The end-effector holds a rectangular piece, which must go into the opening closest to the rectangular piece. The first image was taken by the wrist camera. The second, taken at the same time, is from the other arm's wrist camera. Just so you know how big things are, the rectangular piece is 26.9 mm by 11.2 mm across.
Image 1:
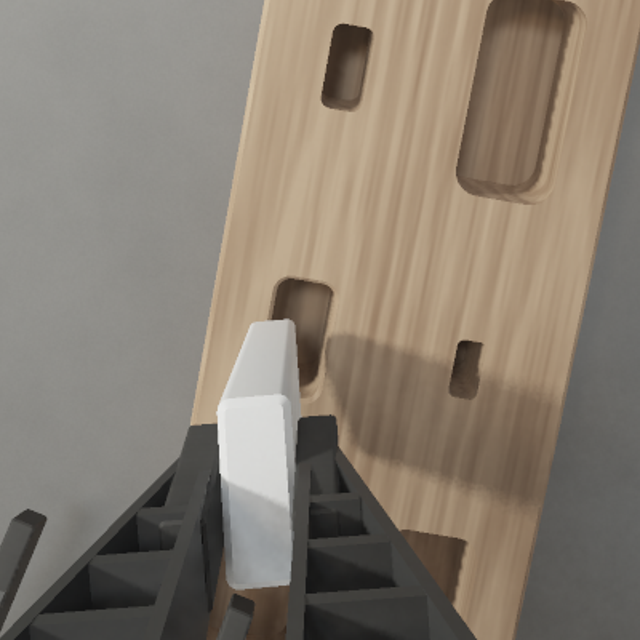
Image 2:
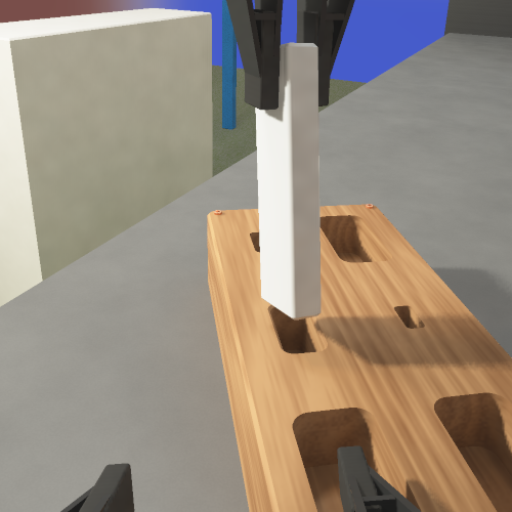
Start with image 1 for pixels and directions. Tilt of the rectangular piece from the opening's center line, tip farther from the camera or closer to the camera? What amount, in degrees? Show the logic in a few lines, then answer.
If it were straight, the rectangular piece would be seen about 24° from end-on
It's seen about 11° from end-on
Its tail end leans 24 - 11 = 13° closer to the camera, so its tip points farther from the camera
Answer: 13° farther

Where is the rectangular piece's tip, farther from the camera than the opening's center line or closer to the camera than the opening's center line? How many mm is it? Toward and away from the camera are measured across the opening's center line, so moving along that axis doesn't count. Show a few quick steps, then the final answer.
Image 1: tip at [275, 377], opening at [297, 340]
Image 2: tip at [290, 307], opening at [296, 325]
Let g be the gap along the axis, d the offset away from image 1's camera, and s the offset to the right in image 1
s ≈ -4.5 mm
In image 1 it looks 8.9 mm out along the axis: 0.38 g + 0.93 d + 0.02 s = 8.9
In image 2 it looks 6.1 mm out along the axis: 0.83 g - 0.53 d + 0.18 s = 6.1
Solving: g = 11.5 mm, d = 5.0 mm
Answer: 5.0 mm farther

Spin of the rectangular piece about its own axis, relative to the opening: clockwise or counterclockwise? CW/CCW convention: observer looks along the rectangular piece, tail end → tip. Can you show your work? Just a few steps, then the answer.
Across its tip, its midline runs from [257, 378] to [293, 375]
Matched to the opening, that would run from [257, 373] to [293, 380]
So it's rolled about 14° counterclockwise
Answer: Counterclockwise

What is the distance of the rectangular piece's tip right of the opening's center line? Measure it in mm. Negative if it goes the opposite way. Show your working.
Tip at [275, 377], opening at [297, 340]
Gap along the axis ≈ 11.5 mm
Pushed straight in, it lands at [278, 357]
Its miss has a component of 17.6 px left
Scale that way ≈ 3.92 px/mm
Offset = 17.6 / 3.92 = 4.5 mm
Answer: -4.5
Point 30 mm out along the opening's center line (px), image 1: [293, 393]
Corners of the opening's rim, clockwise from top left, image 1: [279, 277], [337, 287], [315, 402], [258, 392]
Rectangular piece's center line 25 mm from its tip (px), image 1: [272, 399]
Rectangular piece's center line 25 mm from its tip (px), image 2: [288, 237]
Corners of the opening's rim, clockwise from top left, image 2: [268, 305], [306, 302], [327, 349], [285, 352]
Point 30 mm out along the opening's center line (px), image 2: [300, 253]
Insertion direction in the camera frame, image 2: [-0.04, 0.92, 0.40]
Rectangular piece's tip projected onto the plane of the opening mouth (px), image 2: [288, 335]
